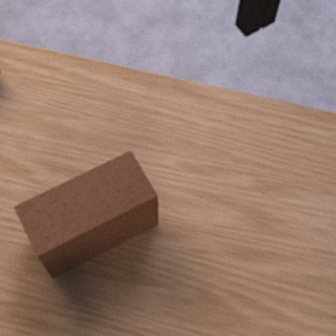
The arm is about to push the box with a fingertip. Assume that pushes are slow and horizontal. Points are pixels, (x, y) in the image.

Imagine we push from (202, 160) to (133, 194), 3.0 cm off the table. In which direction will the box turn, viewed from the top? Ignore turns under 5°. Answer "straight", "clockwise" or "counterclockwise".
straight
